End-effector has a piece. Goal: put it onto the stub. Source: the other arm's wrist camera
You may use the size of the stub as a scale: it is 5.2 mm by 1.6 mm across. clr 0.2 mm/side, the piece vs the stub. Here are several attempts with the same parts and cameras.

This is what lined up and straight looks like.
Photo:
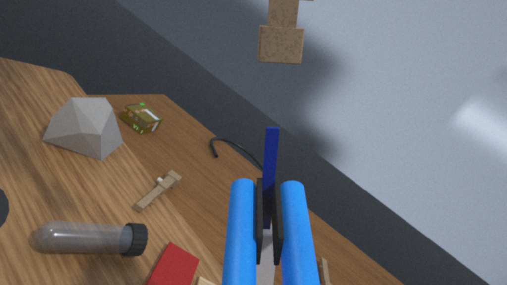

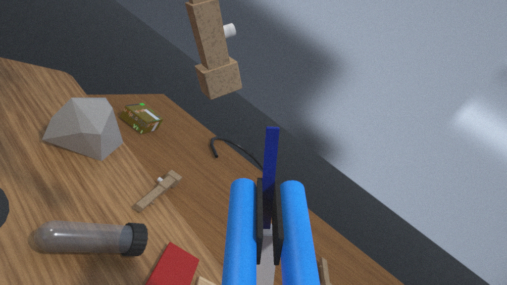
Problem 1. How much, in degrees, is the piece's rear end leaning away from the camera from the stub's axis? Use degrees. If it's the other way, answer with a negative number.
-13
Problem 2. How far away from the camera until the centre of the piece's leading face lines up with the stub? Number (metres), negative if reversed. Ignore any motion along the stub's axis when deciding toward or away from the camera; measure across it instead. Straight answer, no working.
-0.0157
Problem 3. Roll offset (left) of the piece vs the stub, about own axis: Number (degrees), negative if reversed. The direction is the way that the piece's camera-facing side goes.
-26

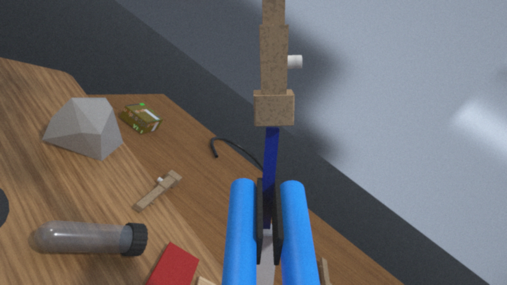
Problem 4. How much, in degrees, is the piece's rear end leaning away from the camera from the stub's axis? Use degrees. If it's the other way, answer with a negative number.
2
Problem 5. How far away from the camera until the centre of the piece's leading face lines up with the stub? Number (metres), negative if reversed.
0.0000
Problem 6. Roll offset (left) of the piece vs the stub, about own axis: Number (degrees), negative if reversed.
0

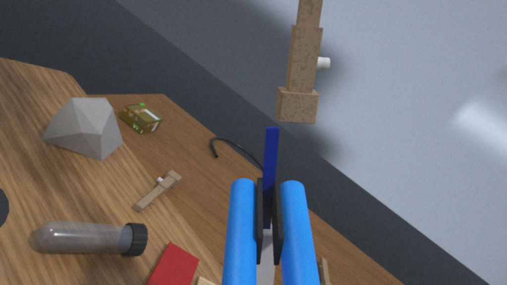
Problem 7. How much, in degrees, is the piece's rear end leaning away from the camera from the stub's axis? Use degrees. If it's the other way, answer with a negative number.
2
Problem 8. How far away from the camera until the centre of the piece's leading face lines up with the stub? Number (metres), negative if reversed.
-0.0070
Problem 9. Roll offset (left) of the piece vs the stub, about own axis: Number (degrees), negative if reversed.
-3

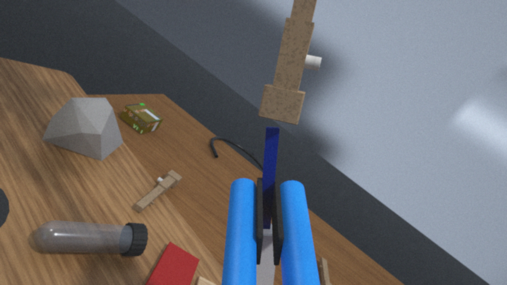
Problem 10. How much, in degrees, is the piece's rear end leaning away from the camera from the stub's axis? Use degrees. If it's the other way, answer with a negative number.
9
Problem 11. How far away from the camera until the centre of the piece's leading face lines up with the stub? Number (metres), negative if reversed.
0.0014
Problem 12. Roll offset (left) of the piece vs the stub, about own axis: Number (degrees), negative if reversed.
12

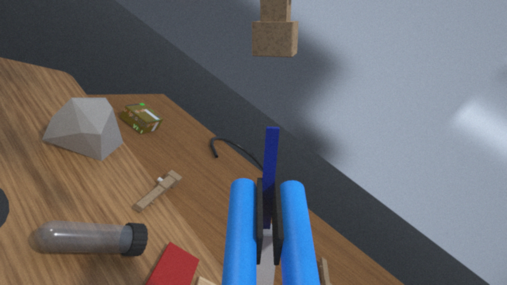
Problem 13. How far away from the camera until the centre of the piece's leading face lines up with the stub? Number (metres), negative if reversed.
-0.0039
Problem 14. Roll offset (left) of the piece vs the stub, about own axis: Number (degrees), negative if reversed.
16
